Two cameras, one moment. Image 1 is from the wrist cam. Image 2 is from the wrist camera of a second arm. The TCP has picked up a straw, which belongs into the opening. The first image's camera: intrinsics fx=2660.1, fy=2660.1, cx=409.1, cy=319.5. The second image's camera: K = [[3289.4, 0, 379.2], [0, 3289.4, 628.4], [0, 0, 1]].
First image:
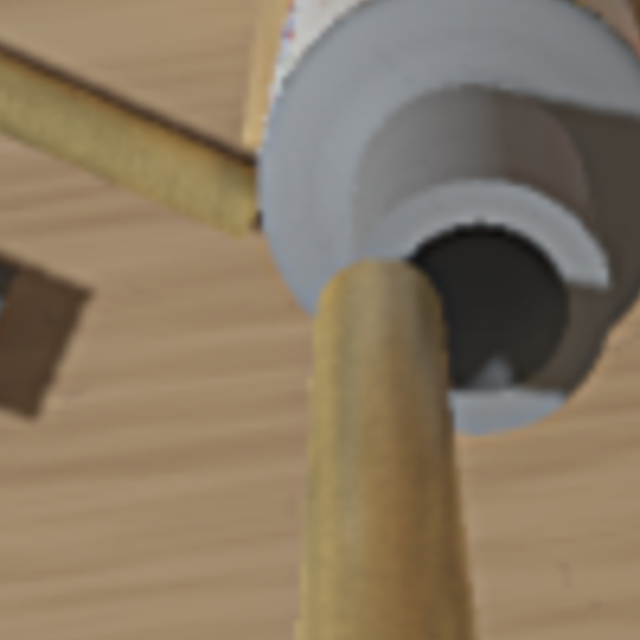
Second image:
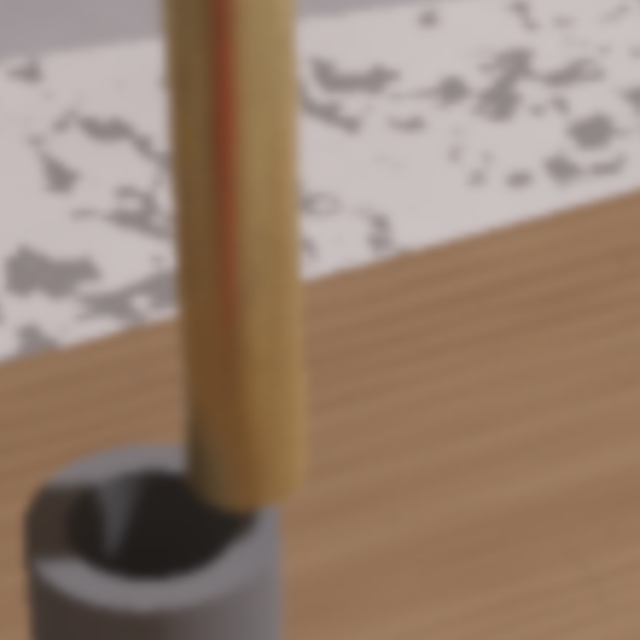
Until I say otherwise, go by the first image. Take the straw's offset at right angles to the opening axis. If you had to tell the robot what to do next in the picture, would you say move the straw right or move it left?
I'd say move it right.
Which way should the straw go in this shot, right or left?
It should go right.
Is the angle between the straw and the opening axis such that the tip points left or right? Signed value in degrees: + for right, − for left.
-1.2
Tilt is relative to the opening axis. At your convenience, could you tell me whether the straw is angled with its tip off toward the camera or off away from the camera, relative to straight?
Away
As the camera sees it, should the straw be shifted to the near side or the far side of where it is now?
the far side
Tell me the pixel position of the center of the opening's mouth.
(478, 309)
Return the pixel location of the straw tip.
(378, 319)
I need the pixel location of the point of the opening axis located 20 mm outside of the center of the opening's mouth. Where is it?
(485, 400)
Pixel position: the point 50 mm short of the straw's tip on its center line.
(385, 564)
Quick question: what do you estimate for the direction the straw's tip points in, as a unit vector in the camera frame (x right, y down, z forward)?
[-0.02, -0.28, 0.96]
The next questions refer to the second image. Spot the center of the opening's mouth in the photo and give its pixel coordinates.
(151, 524)
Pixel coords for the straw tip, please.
(245, 469)
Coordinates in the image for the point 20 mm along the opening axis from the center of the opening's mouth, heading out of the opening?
(141, 319)
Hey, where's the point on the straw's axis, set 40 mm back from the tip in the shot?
(229, 42)
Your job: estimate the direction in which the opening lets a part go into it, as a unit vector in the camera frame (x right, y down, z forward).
[-0.01, 0.75, 0.67]
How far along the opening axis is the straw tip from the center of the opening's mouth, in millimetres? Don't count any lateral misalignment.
4 mm
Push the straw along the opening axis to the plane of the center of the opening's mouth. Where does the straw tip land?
(246, 511)
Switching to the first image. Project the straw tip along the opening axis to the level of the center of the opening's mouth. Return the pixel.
(379, 301)
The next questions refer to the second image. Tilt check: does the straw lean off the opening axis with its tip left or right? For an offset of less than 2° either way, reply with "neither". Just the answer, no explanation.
neither
